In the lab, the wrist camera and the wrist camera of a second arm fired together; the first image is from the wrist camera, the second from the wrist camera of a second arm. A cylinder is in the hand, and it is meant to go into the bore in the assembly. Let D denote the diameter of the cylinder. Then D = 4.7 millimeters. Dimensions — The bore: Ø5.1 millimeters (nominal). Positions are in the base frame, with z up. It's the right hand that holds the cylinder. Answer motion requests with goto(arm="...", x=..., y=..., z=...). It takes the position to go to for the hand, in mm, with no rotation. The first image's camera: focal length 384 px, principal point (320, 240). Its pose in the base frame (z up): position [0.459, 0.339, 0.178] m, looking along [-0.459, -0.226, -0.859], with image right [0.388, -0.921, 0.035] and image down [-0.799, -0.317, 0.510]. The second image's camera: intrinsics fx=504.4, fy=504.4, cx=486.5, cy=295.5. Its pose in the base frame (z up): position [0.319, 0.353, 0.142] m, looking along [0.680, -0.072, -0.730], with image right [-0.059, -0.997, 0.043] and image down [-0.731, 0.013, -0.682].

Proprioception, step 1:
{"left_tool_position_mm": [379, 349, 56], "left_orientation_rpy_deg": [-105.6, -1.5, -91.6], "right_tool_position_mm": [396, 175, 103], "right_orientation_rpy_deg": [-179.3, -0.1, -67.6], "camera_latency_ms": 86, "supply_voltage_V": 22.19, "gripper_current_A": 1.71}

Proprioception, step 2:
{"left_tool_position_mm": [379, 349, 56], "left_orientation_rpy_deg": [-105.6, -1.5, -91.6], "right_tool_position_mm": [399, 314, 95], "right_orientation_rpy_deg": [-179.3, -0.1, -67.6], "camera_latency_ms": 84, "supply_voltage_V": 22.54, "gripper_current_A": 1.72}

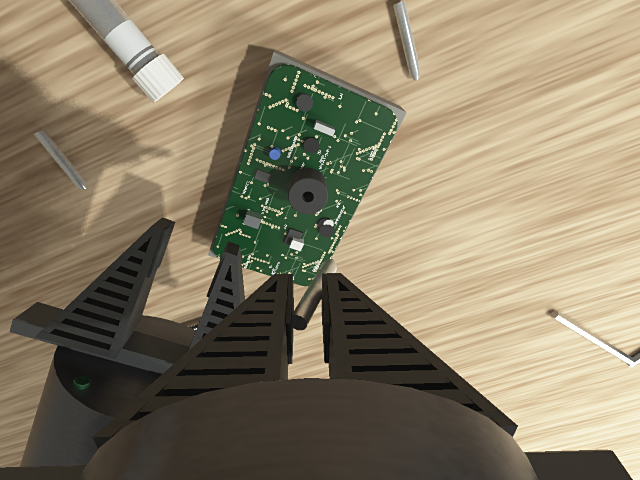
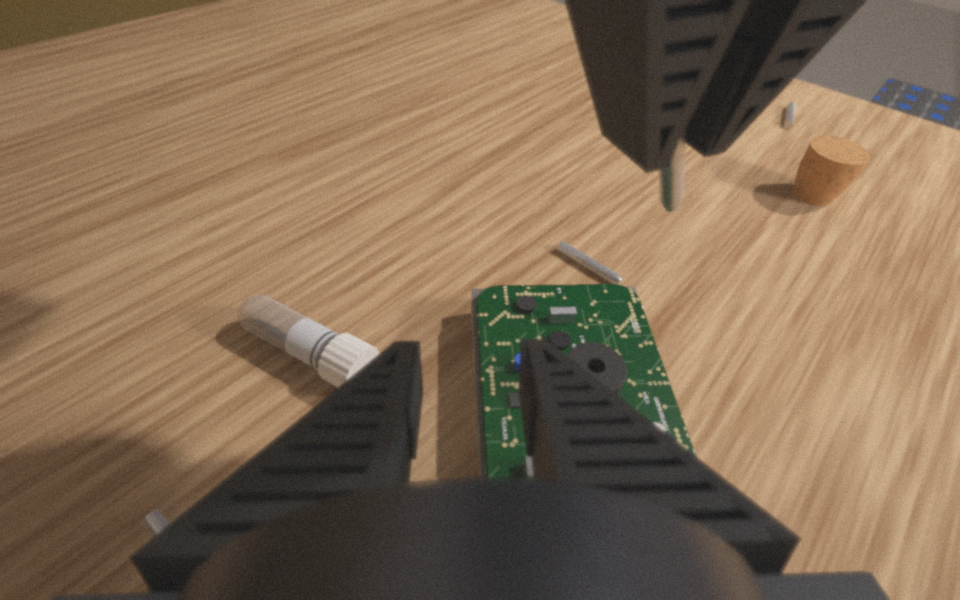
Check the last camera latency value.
84 ms

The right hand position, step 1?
[396, 175, 103]

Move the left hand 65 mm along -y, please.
goto(arm="left", x=379, y=284, z=56)
